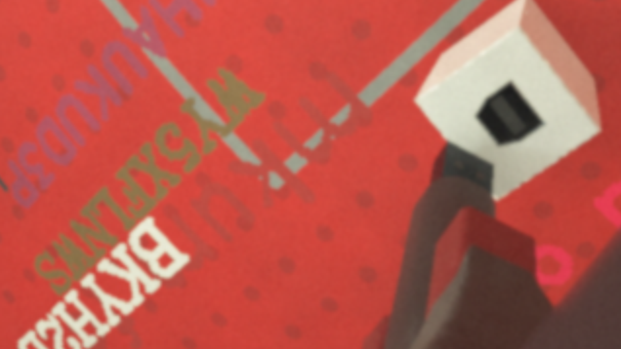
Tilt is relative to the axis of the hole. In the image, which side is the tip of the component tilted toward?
Left
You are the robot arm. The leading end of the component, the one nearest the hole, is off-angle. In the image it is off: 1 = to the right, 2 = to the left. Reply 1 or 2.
2
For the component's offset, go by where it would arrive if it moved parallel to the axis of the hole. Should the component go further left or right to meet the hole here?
right
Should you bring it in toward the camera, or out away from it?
In toward the camera
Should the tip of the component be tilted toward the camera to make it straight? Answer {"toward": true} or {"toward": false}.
{"toward": false}
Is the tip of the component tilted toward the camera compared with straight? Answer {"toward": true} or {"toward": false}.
{"toward": true}
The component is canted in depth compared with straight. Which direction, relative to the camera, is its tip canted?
Toward the camera
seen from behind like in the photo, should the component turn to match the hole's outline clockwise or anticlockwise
clockwise
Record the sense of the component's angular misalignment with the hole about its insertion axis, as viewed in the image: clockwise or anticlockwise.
anticlockwise
